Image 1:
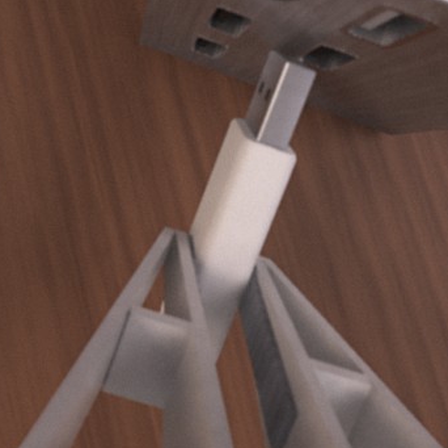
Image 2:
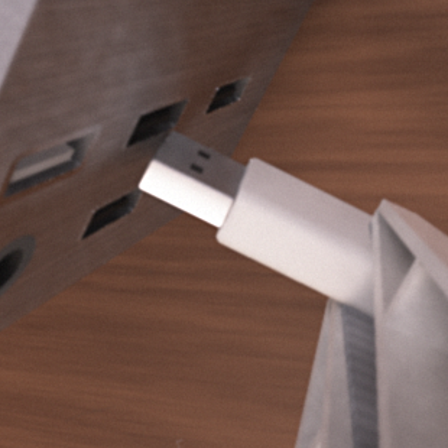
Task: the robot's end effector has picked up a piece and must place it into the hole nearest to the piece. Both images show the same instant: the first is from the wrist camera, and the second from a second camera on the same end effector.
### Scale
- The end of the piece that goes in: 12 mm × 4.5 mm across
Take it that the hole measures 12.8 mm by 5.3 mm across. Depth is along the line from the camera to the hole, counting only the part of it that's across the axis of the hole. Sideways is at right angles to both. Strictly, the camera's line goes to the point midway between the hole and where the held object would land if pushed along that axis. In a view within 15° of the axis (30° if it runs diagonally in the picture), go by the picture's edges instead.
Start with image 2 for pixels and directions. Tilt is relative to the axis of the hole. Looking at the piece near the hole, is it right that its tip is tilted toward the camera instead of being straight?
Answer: Yes
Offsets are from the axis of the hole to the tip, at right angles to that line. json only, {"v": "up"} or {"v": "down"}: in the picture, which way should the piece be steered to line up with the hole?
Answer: {"v": "up"}
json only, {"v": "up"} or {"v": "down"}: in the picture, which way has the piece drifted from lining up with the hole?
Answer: {"v": "down"}
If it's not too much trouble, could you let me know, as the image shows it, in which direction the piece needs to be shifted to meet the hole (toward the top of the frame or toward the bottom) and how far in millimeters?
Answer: Toward the top of the frame, 4 mm
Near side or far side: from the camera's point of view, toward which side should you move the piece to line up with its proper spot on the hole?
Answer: Near side
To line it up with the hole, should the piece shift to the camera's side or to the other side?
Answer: the camera's side
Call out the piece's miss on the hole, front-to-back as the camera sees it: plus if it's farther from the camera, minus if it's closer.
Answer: +2 mm
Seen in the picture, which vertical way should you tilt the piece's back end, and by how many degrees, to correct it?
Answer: Down, 8.6°
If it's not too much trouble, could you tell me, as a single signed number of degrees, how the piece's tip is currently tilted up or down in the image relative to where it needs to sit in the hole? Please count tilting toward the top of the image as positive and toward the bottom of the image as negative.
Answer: -8.6°
